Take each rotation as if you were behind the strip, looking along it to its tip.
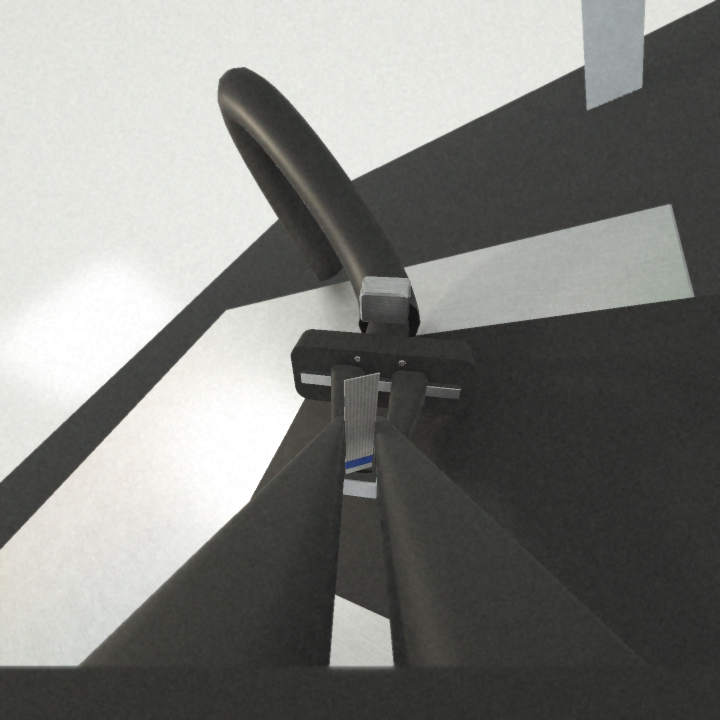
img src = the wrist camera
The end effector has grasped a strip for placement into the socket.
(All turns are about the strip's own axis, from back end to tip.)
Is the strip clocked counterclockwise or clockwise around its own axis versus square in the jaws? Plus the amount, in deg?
18 deg counterclockwise
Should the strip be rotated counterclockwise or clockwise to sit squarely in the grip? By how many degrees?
18 deg clockwise
